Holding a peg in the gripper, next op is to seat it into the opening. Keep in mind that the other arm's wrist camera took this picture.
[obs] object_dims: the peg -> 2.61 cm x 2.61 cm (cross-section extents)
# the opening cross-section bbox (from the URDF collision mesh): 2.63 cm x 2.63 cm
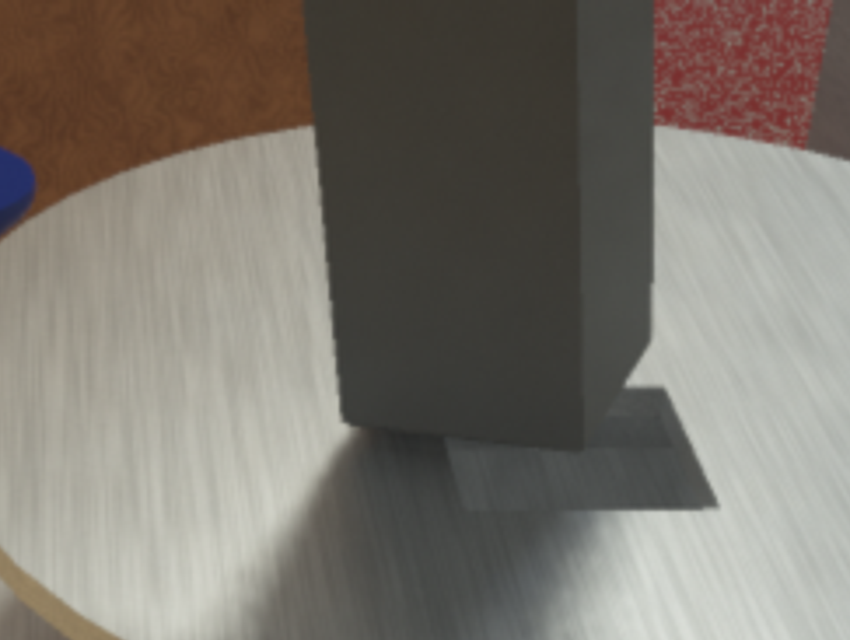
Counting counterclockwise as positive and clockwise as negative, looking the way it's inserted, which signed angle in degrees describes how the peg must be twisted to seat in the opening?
28°
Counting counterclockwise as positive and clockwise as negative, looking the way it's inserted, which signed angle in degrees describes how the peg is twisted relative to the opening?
-28°
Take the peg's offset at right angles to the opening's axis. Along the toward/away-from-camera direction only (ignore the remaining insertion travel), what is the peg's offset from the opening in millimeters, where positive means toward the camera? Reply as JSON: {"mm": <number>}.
{"mm": -5}
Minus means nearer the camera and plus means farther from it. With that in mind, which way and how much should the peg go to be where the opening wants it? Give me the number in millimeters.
-5 mm
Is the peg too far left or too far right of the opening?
left
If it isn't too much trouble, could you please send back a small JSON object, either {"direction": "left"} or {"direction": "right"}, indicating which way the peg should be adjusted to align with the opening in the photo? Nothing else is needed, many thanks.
{"direction": "right"}
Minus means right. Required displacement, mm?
-8 mm
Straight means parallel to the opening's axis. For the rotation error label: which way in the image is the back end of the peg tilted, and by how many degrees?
Left, 7°
